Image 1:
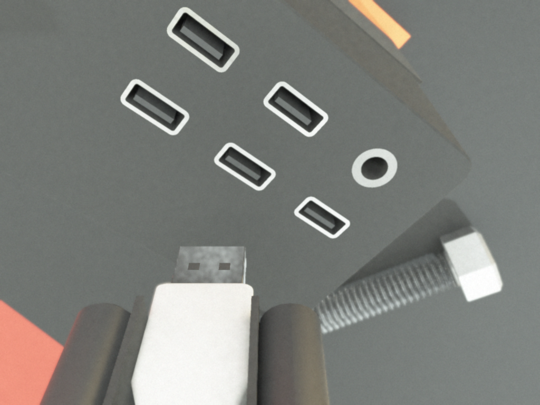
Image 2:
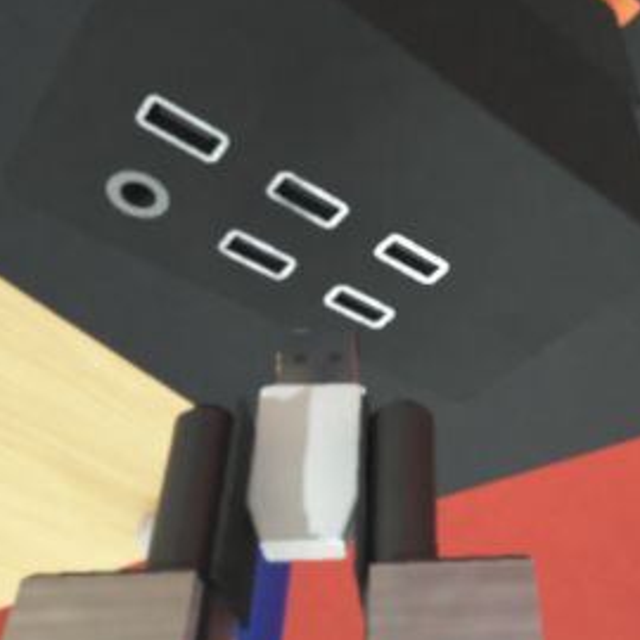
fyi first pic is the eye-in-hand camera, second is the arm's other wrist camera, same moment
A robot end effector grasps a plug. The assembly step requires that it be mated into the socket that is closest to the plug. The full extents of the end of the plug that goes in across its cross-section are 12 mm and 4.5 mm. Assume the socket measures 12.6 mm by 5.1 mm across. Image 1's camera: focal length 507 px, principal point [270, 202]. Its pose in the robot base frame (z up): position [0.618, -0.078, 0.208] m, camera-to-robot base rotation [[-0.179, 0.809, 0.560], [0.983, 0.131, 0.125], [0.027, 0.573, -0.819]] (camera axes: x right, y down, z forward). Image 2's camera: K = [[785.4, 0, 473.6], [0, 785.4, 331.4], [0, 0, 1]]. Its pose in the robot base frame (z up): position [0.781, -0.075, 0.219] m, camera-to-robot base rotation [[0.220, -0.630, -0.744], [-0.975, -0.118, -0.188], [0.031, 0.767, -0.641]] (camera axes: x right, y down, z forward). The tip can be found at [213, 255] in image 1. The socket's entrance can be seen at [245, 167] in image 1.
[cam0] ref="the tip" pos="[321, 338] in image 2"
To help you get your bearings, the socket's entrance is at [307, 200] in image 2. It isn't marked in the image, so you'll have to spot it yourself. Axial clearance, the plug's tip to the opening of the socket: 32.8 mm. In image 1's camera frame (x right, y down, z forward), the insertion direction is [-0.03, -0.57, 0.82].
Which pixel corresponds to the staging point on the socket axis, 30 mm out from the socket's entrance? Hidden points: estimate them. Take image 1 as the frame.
[243, 248]
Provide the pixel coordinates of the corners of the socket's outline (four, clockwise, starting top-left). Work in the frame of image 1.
[230, 145], [272, 173], [259, 187], [217, 160]
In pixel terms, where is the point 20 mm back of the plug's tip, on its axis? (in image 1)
[200, 340]
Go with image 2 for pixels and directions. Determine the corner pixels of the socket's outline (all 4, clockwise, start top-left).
[285, 175], [343, 208], [328, 224], [270, 192]
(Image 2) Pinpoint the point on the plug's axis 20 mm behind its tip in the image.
[312, 445]
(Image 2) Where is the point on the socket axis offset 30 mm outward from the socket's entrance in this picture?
[288, 321]
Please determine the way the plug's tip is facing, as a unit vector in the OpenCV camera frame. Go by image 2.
[-0.06, -0.78, 0.62]
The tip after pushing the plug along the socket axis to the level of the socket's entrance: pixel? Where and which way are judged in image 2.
[337, 204]
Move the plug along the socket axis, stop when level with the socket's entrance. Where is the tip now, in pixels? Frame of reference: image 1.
[222, 164]
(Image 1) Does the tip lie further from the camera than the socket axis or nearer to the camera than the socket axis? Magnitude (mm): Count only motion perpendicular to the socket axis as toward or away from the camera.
0.4 mm nearer
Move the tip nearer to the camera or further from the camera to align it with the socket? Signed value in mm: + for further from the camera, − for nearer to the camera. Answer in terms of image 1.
0.4
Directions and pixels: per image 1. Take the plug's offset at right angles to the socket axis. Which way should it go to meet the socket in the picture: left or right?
Right
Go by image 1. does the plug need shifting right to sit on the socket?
yes
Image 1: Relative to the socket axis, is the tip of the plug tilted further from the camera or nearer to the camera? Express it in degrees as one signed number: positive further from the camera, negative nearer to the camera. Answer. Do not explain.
1.2
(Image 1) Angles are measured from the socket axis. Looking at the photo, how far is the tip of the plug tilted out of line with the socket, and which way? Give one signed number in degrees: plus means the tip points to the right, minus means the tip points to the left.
1.7°
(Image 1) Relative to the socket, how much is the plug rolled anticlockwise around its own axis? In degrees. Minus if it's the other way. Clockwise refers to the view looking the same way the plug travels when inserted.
38.7
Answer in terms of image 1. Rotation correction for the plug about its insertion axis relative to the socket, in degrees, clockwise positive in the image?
+38.7
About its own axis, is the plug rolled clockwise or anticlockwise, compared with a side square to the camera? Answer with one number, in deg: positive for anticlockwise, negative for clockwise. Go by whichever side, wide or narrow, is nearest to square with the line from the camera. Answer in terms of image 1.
9.9
